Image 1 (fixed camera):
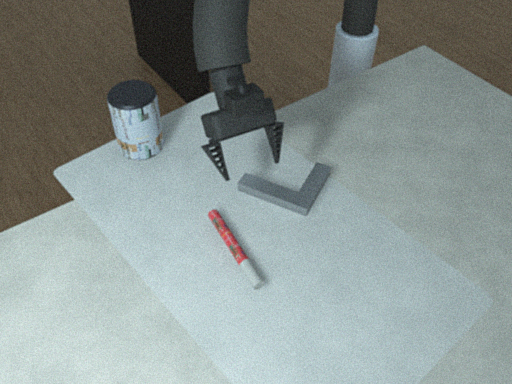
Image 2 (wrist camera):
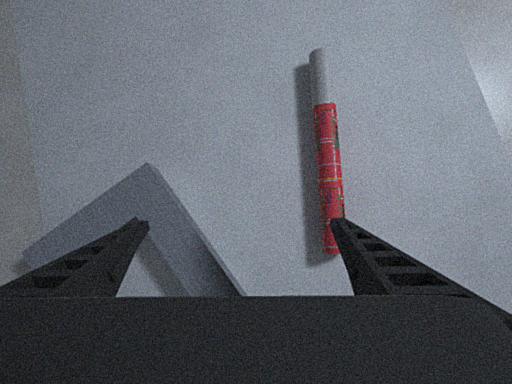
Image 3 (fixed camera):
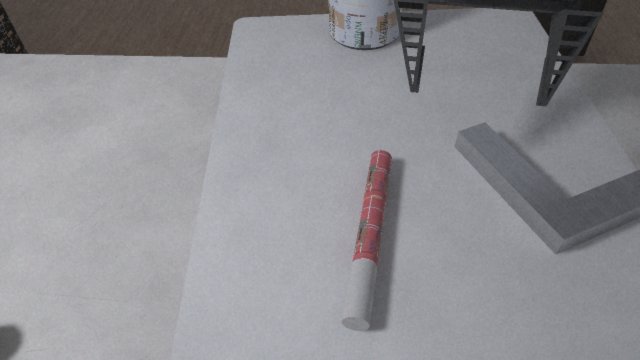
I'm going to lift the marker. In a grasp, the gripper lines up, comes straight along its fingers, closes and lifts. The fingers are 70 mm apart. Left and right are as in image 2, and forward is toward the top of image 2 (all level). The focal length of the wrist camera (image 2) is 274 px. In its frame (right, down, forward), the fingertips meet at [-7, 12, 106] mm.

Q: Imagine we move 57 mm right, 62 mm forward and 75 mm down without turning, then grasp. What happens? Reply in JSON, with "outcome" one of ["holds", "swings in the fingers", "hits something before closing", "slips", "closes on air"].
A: {"outcome": "holds"}

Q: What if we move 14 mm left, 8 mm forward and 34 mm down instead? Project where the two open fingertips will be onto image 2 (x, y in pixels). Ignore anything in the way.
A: [150, 210] and [285, 208]

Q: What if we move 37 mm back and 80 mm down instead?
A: [196, 283] and [303, 283]

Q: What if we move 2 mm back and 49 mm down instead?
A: [185, 230] and [309, 228]

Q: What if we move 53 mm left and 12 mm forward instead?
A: [20, 193] and [193, 190]

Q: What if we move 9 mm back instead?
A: [148, 248] and [330, 246]
